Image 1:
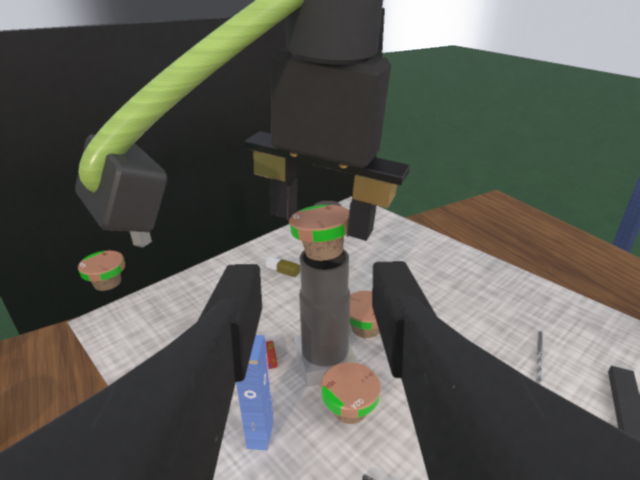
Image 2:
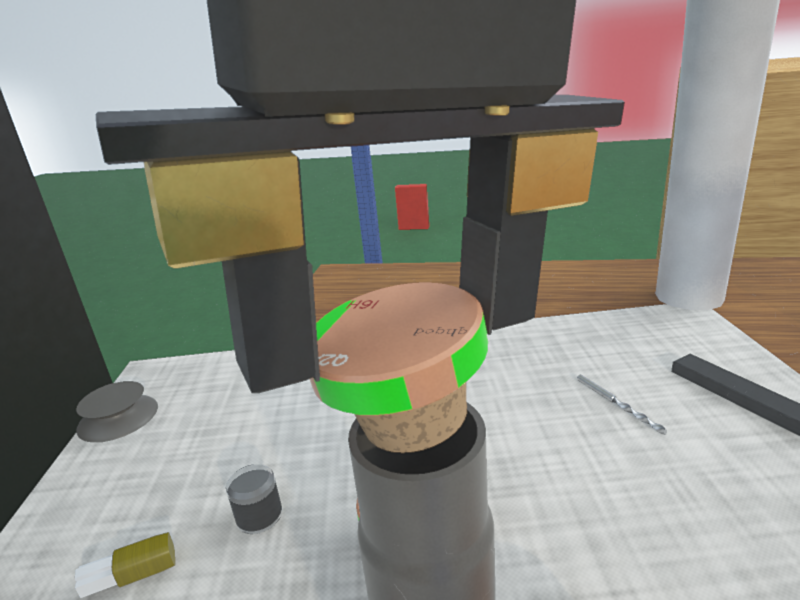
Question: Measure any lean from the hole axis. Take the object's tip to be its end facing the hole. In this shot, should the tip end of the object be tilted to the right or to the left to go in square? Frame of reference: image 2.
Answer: It should be tilted to the left.
